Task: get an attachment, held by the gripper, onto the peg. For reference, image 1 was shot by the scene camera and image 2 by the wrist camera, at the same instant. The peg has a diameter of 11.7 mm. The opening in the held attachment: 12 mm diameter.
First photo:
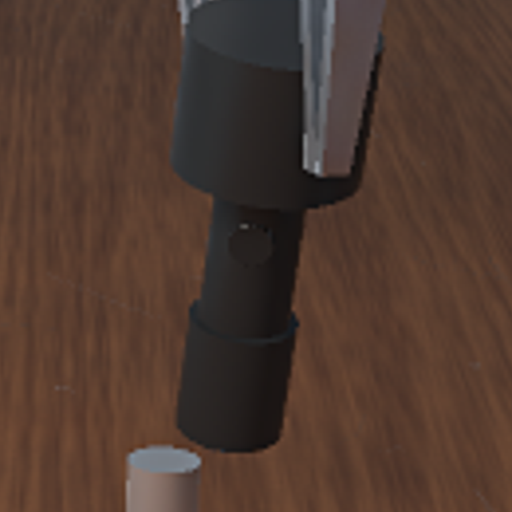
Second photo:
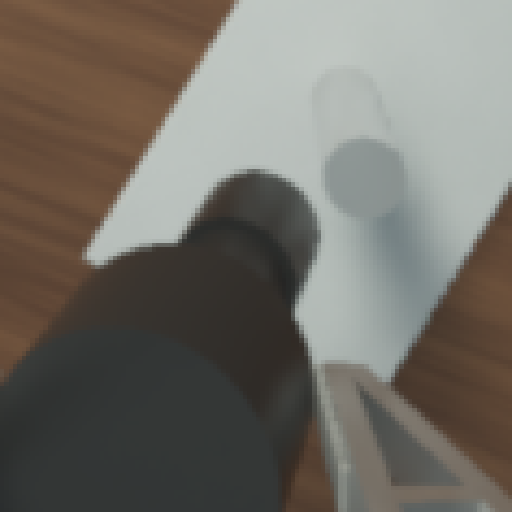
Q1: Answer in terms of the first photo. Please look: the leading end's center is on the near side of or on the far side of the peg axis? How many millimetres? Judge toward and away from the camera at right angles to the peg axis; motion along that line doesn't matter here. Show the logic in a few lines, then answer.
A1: The first photo: leading end at (227, 426), peg at (164, 460)
The second photo: leading end at (259, 230), peg at (364, 178)
Let g be the gap along the axis, d the offset away from the first photo's camera, and s the offset to the right in the first photo
s ≈ 9.8 mm
In the first photo it looks 5.7 mm out along the axis: 0.93 g + 0.36 d = 5.7
In the second photo it looks -15.5 mm across the axis (right is positive): 0.79 d - 0.61 s = -15.5
Solving: g = 10.8 mm, d = -12.1 mm
=> Near side, 12.1 mm

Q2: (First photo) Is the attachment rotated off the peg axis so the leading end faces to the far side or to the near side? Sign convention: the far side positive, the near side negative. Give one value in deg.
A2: +10

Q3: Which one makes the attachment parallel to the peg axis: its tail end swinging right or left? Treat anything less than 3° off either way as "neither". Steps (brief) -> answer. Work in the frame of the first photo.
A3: Leading end at (227, 426)
50 mm back along its center line: (269, 138)
If it were straight, that would be at (241, 117)
The difference has a component of 27.9 px right
At about 6.79 px/mm, that's 27.9 / 6.79 = 4.1 mm
Its tail end leans asin(4.1 / 50) = 5° that way, so its leading end points left
=> Left
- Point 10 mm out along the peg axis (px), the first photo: (166, 402)
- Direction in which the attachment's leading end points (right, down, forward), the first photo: [-0.04, 0.88, 0.47]
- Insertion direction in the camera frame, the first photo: [0.02, 0.95, 0.31]
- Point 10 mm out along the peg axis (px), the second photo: (370, 201)
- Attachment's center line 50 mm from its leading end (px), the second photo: (171, 396)
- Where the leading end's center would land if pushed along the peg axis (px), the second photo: (258, 204)
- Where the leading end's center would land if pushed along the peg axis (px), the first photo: (225, 490)

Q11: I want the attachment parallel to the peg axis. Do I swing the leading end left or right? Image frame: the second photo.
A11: Left

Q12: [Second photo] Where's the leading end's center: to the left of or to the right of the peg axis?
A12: Left

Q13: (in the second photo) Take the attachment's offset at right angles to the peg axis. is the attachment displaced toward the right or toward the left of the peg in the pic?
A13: toward the left
